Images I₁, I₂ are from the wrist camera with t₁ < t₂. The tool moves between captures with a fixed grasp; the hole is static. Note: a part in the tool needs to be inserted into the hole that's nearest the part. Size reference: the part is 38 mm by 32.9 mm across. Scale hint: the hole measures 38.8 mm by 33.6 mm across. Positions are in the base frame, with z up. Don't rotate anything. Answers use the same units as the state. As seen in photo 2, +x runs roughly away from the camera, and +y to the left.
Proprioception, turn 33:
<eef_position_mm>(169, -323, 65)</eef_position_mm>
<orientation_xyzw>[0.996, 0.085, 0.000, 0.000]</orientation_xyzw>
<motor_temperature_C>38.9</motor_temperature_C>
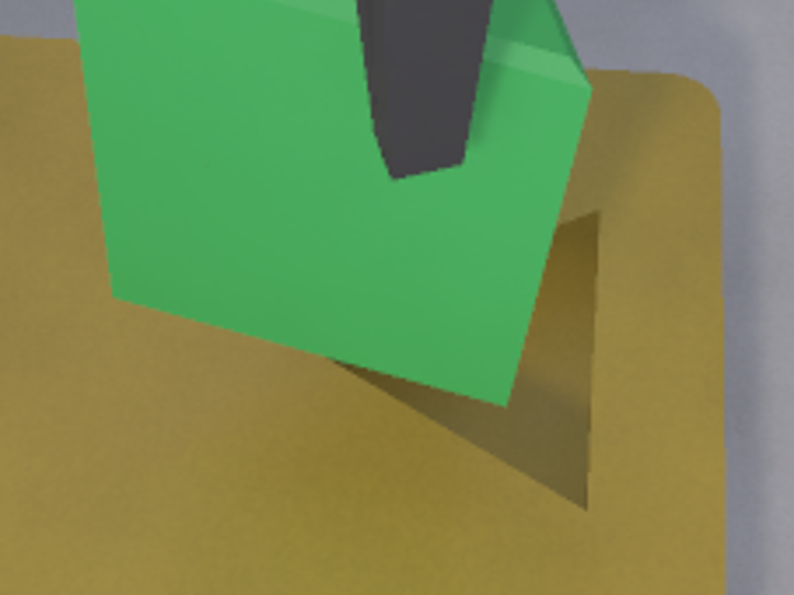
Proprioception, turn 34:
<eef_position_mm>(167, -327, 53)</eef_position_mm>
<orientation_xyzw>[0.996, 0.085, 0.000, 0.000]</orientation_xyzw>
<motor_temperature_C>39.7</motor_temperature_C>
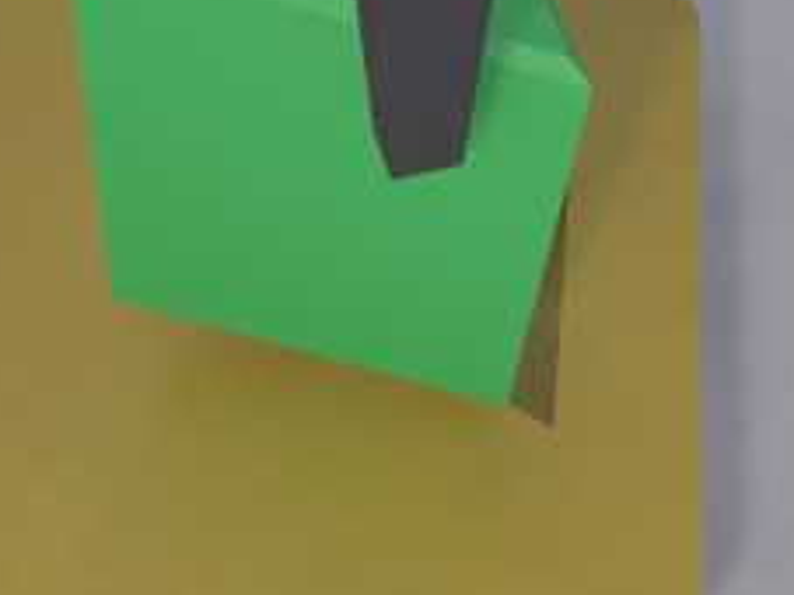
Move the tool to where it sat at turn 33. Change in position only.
(2, 4, 12)

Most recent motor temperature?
39.7 C

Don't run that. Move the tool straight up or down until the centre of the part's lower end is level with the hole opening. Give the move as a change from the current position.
(0, 0, -3)

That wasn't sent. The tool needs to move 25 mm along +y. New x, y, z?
(167, -302, 53)
